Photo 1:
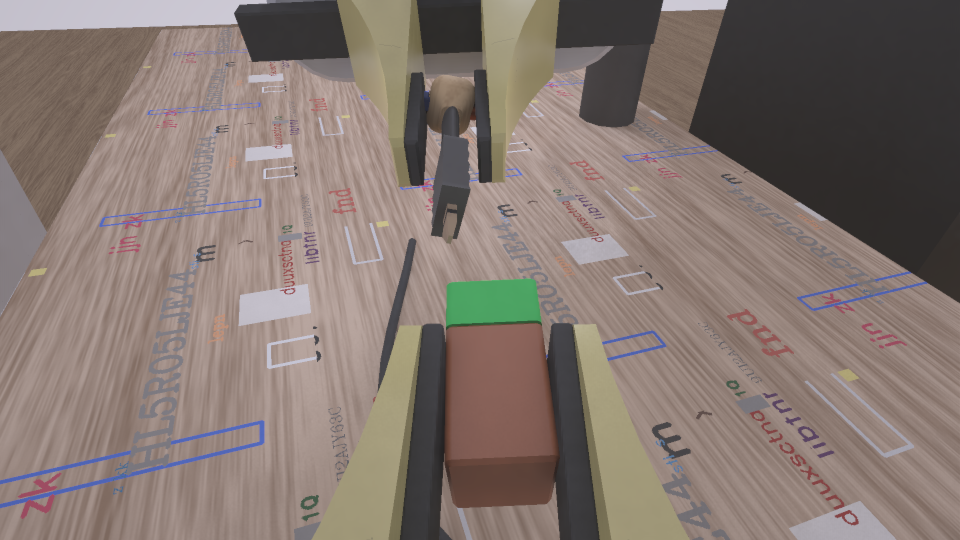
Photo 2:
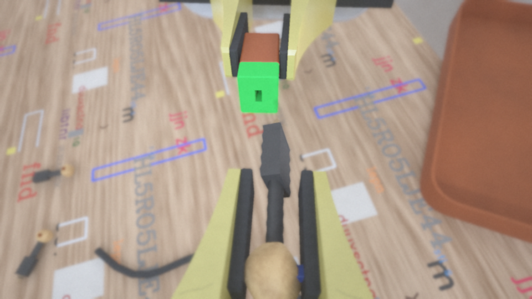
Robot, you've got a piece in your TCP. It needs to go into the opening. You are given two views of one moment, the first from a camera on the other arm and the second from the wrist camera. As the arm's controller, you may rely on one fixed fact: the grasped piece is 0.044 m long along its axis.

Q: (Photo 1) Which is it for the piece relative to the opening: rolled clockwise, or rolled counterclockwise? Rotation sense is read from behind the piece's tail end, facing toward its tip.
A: Counterclockwise

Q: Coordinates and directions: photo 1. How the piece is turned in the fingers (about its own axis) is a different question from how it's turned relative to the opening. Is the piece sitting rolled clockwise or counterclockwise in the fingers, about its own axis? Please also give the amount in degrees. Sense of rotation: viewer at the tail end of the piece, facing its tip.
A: Counterclockwise, 15 degrees

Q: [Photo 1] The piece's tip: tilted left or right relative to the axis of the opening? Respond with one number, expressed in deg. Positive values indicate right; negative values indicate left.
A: 0

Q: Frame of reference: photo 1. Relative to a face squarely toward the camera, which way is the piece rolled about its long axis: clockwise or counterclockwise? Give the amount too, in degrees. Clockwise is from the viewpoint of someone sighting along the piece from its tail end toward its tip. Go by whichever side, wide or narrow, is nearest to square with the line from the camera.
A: Counterclockwise, 10 degrees

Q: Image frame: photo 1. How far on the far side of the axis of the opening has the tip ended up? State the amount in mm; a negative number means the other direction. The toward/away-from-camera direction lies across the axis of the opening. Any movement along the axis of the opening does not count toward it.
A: -2.1

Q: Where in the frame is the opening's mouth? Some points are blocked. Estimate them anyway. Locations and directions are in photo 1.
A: (491, 311)

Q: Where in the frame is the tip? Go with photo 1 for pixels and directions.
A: (449, 239)

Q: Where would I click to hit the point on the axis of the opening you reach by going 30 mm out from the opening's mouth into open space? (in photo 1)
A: (483, 176)

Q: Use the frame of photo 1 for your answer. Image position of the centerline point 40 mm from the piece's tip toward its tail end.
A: (450, 102)

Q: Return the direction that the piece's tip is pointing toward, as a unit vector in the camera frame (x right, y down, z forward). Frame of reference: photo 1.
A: [0.03, 0.74, -0.67]

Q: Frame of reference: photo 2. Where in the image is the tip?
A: (277, 120)

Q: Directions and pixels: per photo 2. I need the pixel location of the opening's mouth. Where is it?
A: (258, 96)

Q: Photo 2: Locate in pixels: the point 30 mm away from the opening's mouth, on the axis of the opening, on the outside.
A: (250, 182)

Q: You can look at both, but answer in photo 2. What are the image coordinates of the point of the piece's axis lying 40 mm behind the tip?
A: (273, 284)

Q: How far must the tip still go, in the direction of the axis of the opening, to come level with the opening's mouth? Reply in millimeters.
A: 12.2 mm

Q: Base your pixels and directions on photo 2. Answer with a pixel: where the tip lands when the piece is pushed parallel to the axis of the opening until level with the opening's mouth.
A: (278, 90)

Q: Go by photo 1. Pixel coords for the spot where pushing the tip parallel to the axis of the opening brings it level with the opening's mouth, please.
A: (449, 303)
